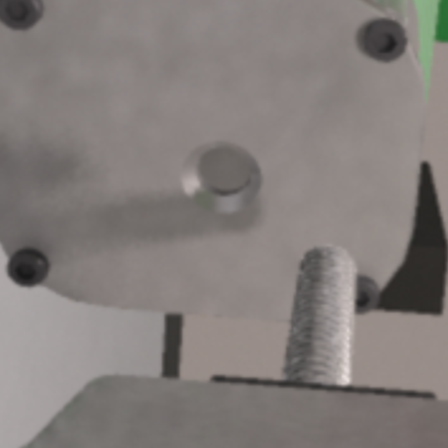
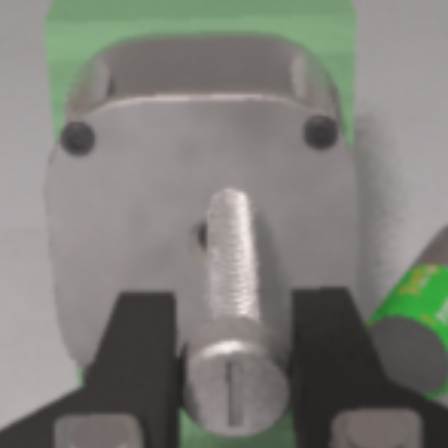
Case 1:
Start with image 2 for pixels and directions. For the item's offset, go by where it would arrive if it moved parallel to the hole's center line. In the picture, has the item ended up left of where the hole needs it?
No

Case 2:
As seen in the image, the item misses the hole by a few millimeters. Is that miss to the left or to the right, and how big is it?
To the right, 1.5 mm

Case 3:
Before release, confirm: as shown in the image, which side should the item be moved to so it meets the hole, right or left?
Left

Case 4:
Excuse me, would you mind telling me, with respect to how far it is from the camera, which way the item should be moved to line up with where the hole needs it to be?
Farther from the camera

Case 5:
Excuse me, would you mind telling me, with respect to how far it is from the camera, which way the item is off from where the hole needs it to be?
Too near the camera
